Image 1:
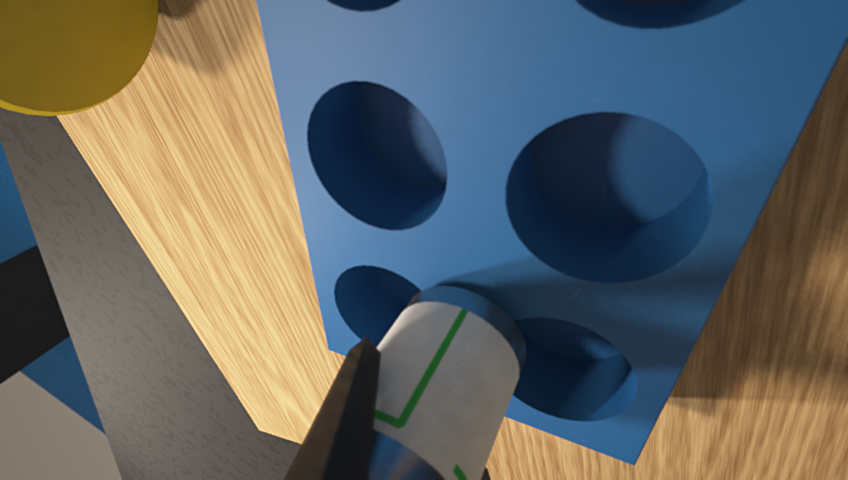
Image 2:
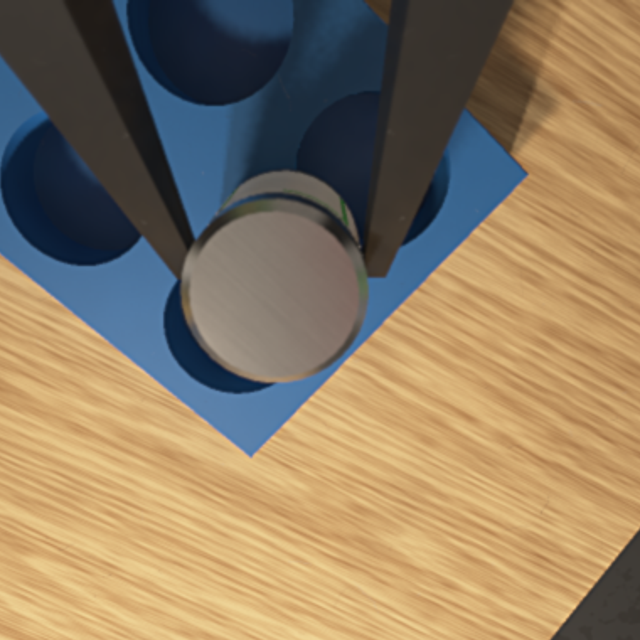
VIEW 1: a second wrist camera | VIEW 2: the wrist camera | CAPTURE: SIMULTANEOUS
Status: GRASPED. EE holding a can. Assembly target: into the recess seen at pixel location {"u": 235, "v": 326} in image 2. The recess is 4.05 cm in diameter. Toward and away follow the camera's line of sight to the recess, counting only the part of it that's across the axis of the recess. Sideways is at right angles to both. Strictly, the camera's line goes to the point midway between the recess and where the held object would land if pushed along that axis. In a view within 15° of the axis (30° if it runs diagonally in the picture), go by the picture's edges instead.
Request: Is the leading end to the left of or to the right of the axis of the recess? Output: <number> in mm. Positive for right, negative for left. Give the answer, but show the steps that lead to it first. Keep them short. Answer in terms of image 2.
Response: Leading end at [286, 240], recess at [235, 326]
Gap along the axis ≈ 0.7 mm
Pushed straight in, it lands at [286, 239]
Its miss has a component of 52.6 px right
Scale that way ≈ 3.65 px/mm
Offset = 52.6 / 3.65 = 14.4 mm
Final answer: +14.4
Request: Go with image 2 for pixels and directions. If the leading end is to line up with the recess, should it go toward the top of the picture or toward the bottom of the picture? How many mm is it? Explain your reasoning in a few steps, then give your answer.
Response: Leading end at [286, 240], recess at [235, 326]
Gap along the axis ≈ 0.7 mm
Pushed straight in, it lands at [286, 239]
Its miss has a component of 86.3 px toward the top of the picture
Scale that way ≈ 3.62 px/mm
Offset = 86.3 / 3.62 = 23.8 mm
Final answer: 23.8 mm down
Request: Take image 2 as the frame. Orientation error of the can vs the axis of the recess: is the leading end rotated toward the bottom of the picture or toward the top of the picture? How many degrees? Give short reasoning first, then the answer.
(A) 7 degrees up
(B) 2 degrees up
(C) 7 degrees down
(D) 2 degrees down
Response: Leading end at [286, 240]
50 mm back along its center line: [276, 287]
If it were straight, that would be at [276, 278]
The difference has a component of 8.2 px toward the bottom of the picture
At about 4.83 px/mm, that's 8.2 / 4.83 = 1.7 mm
Its tail end leans asin(1.7 / 50) = 2° that way, so its leading end points toward the top of the picture
Final answer: B
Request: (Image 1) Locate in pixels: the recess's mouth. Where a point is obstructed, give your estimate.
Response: [386, 316]
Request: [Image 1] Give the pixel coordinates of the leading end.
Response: [466, 331]
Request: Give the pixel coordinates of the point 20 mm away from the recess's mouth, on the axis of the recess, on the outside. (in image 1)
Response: [354, 361]
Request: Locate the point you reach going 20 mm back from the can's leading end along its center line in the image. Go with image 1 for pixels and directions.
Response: [437, 383]
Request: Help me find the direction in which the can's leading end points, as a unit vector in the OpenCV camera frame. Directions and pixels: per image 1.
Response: [0.44, -0.55, 0.71]
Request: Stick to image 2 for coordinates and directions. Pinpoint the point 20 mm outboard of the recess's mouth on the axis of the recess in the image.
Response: [227, 346]
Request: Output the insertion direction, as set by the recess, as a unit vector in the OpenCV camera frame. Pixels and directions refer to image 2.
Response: [0.02, -0.36, 0.93]
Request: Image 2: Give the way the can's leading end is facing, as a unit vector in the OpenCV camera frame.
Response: [0.02, -0.40, 0.92]
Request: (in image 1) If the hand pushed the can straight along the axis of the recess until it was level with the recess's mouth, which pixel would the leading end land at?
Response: [466, 329]
